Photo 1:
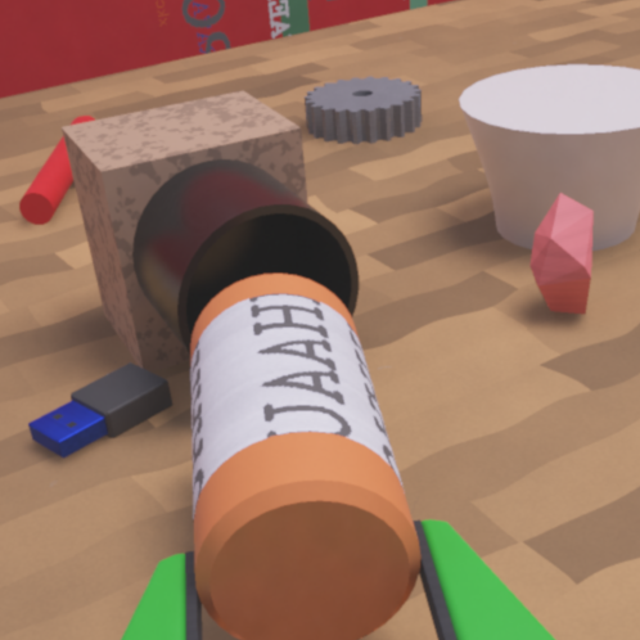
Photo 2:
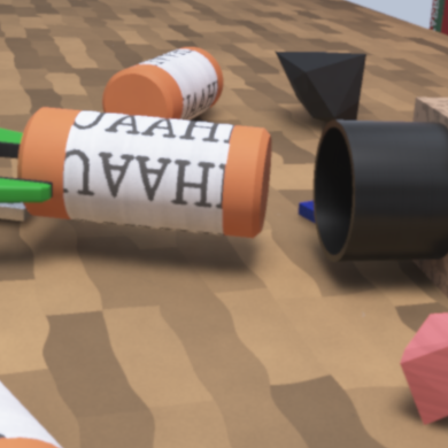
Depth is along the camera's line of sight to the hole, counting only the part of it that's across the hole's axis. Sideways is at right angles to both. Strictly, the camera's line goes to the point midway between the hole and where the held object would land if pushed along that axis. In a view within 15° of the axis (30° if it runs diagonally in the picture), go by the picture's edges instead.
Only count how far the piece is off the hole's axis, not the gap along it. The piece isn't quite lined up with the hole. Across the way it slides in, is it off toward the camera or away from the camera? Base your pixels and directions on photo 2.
away
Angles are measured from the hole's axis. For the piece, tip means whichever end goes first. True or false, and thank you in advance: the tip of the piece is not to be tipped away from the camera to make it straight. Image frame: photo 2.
False
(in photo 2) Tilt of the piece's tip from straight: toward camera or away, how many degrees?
Toward, 17.5°
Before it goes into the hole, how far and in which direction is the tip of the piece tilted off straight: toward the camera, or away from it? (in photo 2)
17.5° toward the camera
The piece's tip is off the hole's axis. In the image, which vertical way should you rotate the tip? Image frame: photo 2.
Up
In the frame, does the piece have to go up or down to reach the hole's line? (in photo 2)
It has to go down in the frame.
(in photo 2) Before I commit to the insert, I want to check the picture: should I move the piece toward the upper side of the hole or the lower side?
Move it toward the lower side in the picture.
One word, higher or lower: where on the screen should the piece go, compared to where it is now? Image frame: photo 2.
lower
